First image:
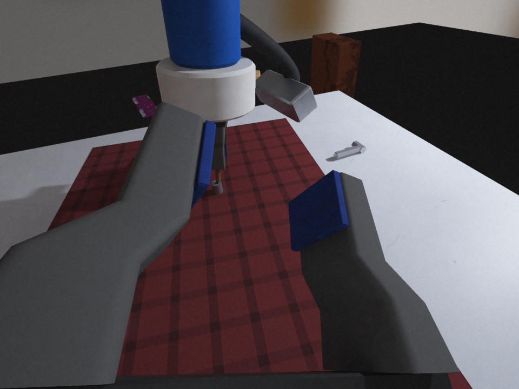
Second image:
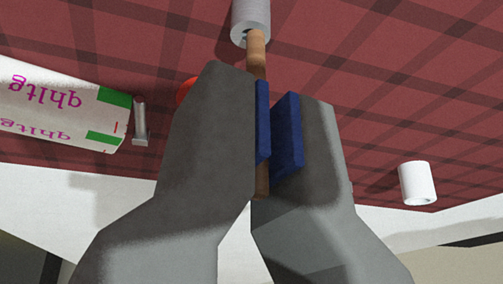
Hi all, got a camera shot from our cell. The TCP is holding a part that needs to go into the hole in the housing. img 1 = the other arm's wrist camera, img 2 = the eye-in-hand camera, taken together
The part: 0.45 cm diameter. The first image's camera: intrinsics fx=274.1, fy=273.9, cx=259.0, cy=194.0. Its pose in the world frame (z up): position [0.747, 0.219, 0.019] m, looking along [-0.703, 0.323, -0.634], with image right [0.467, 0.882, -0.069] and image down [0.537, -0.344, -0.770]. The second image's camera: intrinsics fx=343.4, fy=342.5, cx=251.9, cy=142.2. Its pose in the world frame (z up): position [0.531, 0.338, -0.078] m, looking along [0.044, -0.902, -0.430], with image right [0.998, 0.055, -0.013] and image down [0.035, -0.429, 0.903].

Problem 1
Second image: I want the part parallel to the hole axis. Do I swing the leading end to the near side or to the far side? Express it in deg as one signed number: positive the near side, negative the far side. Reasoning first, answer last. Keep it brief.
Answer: If it were straight, the part would be seen about 47° from end-on
It's seen about 41° from end-on
Its back end leans 47 - 41 = 6° to the near side, so its leading end points to the far side
Final answer: 6
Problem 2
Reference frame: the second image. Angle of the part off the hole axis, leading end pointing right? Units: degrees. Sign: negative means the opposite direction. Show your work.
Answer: Leading end at x=255, y=34
30 mm back along its center line: x=256, y=140
If it were straight, that would be at x=254, y=147
The difference has a component of 1.8 px right
At about 4.99 px/mm, that's 1.8 / 4.99 = 0.4 mm
Its back end leans asin(0.4 / 30) = 1° that way, so its leading end points left
Final answer: -1
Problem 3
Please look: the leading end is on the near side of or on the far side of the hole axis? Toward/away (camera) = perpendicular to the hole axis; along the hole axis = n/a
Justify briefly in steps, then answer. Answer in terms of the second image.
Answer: The second image: leading end at x=255, y=34, hole at x=250, y=35
The first image: leading end at x=218, y=181, hole at x=216, y=182
Let g be the gap along the axis, d the offset away from the second image's camera, and s the offset to the right in the second image
s ≈ 1.2 mm
In the second image it looks -0.3 mm out along the axis: 0.73 g + 0.68 d - 0.01 s = -0.3
In the first image it looks 2.5 mm across the axis (right is positive): -0.96 d + 0.28 s = 2.5
Solving: g = 1.7 mm, d = -2.3 mm
Final answer: Near side
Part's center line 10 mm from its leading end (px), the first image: x=217, y=172
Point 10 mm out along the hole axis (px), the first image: x=214, y=174
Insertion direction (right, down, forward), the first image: [0.07, 0.77, 0.63]
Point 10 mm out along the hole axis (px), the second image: x=249, y=68
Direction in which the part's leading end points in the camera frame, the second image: [0.00, -0.86, 0.52]
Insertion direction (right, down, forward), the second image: [0.01, -0.90, 0.43]
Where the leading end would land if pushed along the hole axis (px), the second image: x=255, y=29
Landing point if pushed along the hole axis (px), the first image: x=218, y=182
